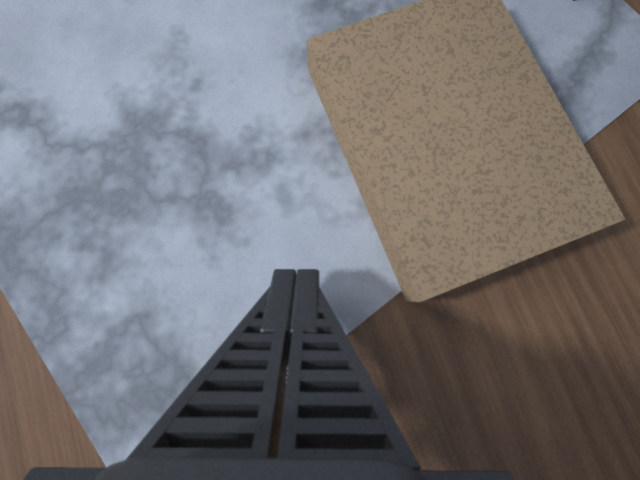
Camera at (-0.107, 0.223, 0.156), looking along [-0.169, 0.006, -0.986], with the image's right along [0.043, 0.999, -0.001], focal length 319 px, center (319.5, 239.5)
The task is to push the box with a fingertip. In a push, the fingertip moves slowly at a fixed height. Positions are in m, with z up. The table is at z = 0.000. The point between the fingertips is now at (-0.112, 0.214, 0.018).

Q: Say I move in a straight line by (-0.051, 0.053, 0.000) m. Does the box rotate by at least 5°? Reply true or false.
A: false

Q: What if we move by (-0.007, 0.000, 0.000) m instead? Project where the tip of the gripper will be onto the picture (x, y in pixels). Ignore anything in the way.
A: (296, 268)

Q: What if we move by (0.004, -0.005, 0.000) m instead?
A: (286, 294)
